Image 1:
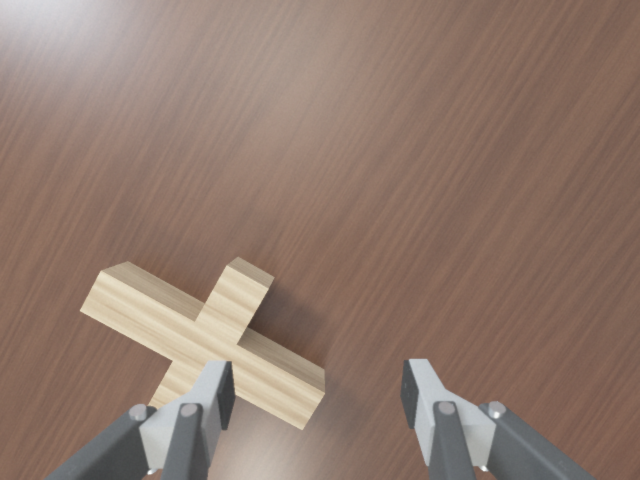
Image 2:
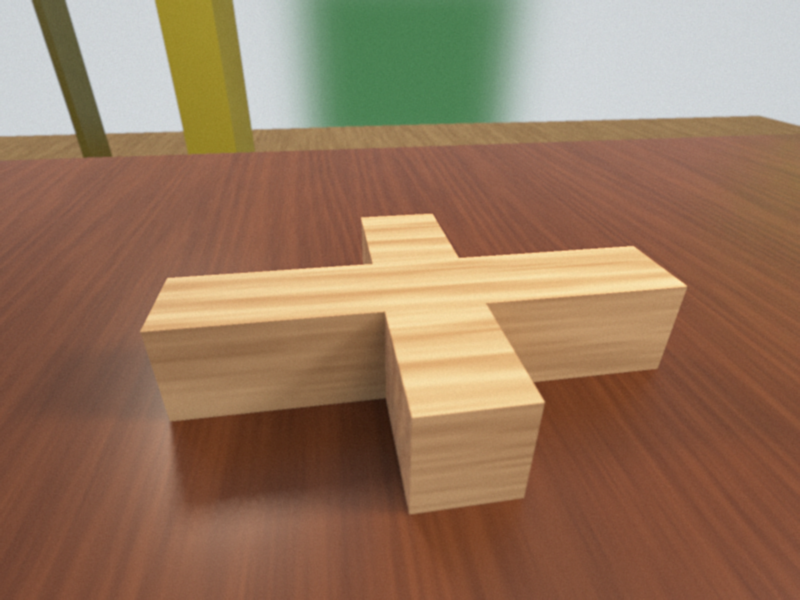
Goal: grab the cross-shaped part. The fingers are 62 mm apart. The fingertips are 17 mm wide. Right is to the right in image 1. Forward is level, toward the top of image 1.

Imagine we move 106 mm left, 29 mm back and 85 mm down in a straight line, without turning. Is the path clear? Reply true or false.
true
